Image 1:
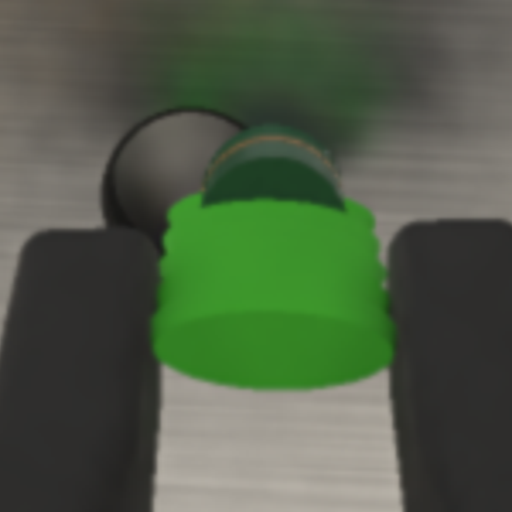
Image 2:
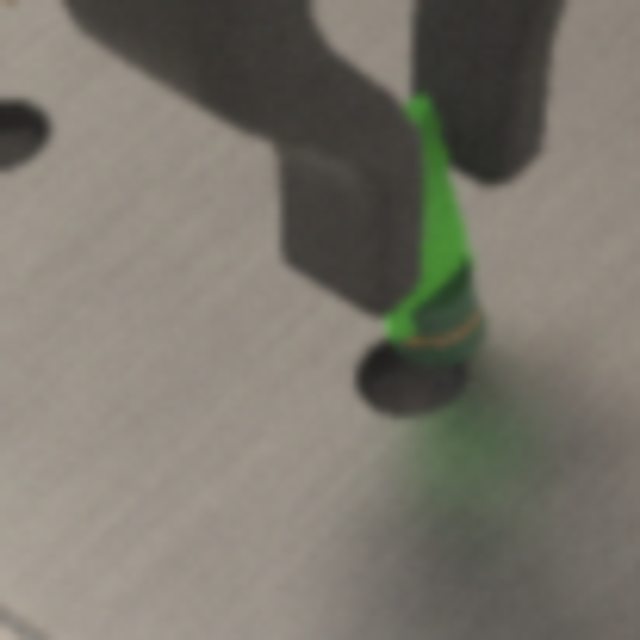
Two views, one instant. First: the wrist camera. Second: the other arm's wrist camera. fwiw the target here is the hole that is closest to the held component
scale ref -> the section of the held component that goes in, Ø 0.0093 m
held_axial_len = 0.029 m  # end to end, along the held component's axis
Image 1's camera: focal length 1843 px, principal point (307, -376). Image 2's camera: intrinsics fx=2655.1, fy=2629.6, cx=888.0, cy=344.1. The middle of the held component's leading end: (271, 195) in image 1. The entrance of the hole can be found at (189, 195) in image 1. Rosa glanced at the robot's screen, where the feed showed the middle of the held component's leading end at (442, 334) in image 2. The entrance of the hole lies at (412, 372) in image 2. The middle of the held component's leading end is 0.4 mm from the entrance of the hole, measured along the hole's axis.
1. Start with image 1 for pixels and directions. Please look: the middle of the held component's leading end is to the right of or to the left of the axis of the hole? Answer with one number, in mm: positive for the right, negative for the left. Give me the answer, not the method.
5.3
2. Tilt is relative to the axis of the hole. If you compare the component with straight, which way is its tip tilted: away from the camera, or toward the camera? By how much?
Away from the camera, 3 degrees
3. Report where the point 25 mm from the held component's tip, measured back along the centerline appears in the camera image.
(273, 326)
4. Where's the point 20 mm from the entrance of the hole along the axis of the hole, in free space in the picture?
(175, 317)
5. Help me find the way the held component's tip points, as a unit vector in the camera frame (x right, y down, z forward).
[-0.02, 0.04, 1.00]
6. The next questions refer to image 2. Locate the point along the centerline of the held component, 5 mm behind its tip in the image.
(433, 302)
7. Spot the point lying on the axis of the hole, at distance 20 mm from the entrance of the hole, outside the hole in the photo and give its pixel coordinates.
(380, 241)
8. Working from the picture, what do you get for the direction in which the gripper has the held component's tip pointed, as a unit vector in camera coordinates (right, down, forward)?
[0.06, 0.66, 0.75]
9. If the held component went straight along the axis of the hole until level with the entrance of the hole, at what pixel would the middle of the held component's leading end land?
(443, 337)
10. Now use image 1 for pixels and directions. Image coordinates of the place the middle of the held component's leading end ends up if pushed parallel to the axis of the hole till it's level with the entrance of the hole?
(271, 192)
